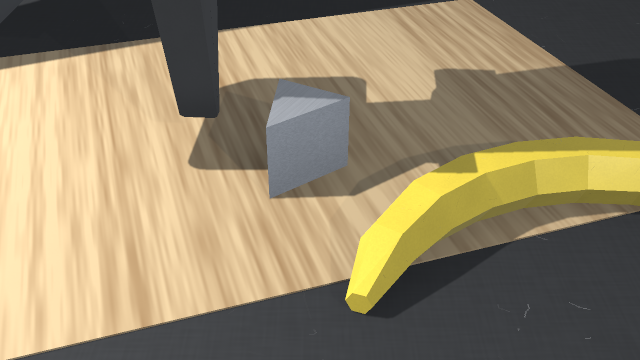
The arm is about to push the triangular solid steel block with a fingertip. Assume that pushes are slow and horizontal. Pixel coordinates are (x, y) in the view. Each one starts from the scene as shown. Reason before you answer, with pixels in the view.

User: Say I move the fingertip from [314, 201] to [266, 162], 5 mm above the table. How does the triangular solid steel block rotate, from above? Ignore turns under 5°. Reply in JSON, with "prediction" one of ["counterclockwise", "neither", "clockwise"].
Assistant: Center of mass: [299, 135]
Looking along the push, its line passes 13 mm left of the center of mass.
Pushing on the left turns it clockwise.
Answer: {"prediction": "clockwise"}

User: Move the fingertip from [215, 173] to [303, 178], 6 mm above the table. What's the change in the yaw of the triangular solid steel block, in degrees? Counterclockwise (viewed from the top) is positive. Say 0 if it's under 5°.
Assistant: Center of mass: [299, 135]
Looking along the push, its line passes 16 mm right of the center of mass.
Pushing on the right turns it counterclockwise.
Answer: 53

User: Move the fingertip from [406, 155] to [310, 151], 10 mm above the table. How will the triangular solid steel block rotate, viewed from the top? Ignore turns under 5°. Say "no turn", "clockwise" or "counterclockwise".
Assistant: Center of mass: [299, 135]
The line of the push goes through the center of mass.
The fingertip meets that side 49° from head-on, so it slides along it, and the force ends up right of the center of mass.
That turns it counterclockwise.
Answer: counterclockwise

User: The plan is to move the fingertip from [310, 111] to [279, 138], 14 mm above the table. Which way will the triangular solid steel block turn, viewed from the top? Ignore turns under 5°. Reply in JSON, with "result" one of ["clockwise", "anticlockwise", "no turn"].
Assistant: Center of mass: [299, 135]
Looking along the push, its line passes 11 mm right of the center of mass.
Pushing on the right turns it counterclockwise.
Answer: {"result": "anticlockwise"}
